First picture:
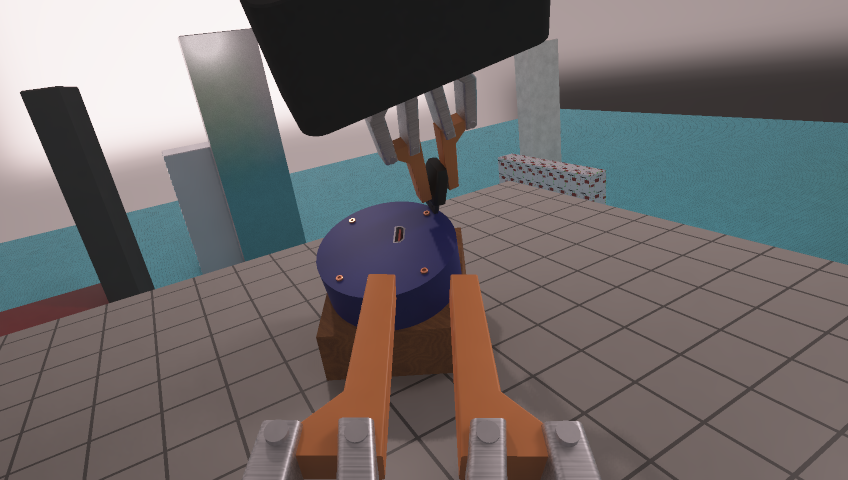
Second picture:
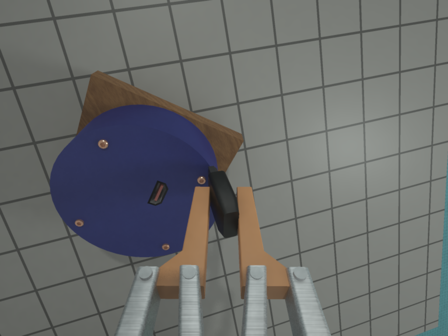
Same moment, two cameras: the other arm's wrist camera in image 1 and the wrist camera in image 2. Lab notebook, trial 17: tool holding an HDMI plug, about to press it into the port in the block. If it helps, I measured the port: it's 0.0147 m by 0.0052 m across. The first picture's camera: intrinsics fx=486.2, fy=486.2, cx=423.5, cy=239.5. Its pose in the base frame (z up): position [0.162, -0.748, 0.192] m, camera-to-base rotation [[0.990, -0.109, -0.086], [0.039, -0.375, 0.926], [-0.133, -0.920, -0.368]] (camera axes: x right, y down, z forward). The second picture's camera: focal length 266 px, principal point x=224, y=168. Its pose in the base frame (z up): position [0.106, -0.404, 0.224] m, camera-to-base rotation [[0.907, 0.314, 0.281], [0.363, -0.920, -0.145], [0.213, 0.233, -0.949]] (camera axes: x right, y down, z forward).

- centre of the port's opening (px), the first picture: x=399, y=234
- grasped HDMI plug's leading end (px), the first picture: x=432, y=207
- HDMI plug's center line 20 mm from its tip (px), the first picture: x=435, y=183
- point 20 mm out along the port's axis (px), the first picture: x=393, y=210
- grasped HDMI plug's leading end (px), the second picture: x=212, y=176
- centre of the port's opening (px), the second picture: x=158, y=194
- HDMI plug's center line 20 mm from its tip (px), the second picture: x=222, y=201
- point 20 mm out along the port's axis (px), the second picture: x=152, y=218
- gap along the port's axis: 1.0 mm
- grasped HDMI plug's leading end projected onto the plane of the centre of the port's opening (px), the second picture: x=212, y=175
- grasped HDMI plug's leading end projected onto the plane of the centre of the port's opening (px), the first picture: x=432, y=208

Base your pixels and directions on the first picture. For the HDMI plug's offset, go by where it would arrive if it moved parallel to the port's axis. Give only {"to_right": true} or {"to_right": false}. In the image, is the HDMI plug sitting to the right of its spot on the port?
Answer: {"to_right": true}

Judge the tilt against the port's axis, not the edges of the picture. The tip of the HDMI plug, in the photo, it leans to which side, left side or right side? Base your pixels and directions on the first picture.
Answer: left

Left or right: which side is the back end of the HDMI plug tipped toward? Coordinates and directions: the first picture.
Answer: Right

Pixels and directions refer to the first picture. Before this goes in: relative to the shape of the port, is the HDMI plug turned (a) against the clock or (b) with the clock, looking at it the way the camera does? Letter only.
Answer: a

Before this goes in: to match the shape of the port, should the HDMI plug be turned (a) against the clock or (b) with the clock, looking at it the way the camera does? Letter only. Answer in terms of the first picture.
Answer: b

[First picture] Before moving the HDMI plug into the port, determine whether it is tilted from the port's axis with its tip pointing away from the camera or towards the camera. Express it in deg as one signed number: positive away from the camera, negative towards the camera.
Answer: 2.4

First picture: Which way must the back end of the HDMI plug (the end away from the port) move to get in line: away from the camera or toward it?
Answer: Away from the camera

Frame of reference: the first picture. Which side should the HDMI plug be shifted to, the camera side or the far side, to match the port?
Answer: The camera side, 19.4 mm.

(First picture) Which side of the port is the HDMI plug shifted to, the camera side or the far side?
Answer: The far side, 19.4 mm.

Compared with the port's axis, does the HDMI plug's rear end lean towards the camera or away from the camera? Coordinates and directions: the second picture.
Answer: away

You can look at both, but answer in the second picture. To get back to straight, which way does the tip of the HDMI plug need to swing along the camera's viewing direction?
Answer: Away from the camera
